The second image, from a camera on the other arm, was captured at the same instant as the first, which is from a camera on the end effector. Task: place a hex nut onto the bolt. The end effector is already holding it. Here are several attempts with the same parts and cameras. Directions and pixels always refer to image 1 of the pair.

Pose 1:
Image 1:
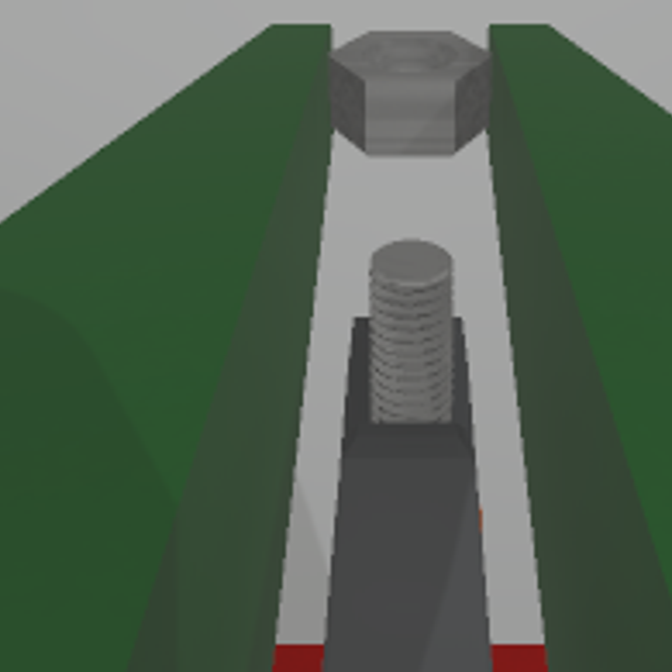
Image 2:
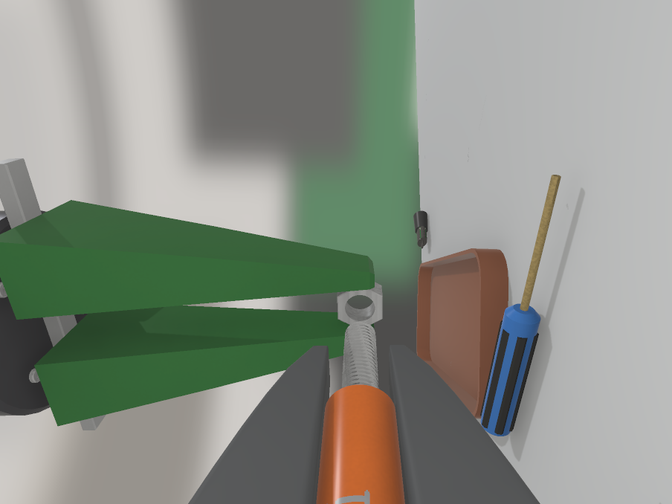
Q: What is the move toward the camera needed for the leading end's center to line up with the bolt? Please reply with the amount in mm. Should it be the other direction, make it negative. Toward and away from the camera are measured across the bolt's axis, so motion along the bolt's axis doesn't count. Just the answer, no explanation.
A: 0

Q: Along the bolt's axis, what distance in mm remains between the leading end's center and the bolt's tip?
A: 17 mm

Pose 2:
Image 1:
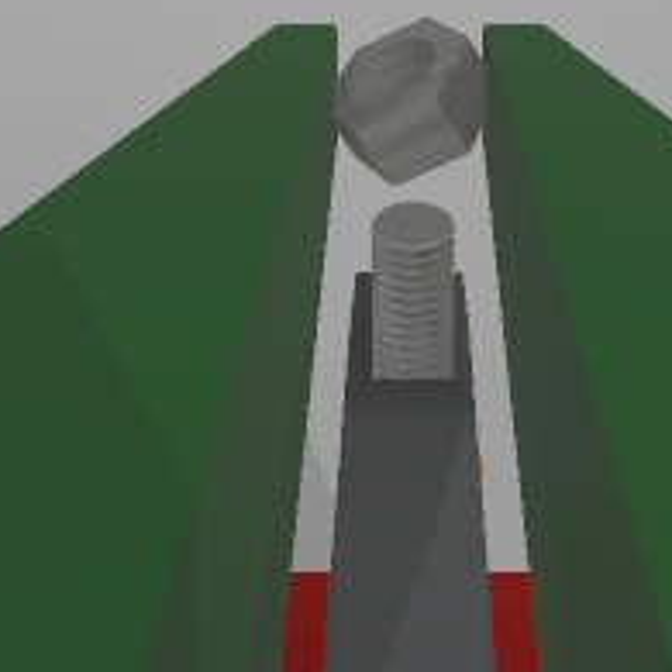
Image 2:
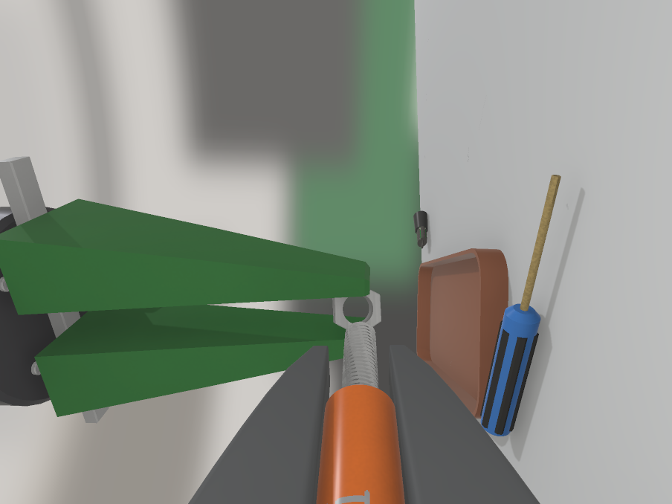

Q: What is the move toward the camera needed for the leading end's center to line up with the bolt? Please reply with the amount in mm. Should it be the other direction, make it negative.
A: -1

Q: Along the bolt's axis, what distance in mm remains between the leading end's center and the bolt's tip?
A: 13 mm
